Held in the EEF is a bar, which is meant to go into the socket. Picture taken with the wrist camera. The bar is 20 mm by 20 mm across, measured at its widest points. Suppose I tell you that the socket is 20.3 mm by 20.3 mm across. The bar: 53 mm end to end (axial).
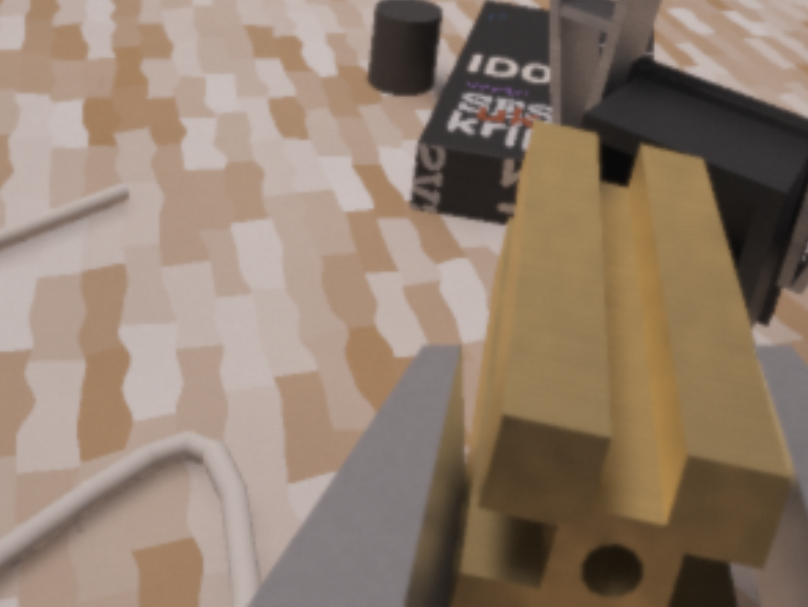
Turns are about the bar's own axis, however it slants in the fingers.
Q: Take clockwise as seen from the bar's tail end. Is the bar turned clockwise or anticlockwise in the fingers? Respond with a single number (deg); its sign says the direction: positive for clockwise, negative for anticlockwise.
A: 14
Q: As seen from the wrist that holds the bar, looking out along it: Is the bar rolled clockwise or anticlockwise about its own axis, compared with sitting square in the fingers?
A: Clockwise
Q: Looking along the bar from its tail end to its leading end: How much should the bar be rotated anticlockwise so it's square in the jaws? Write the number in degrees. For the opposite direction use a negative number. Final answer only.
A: 14
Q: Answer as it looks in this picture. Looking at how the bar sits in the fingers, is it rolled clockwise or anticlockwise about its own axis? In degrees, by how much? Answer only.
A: 14 degrees clockwise
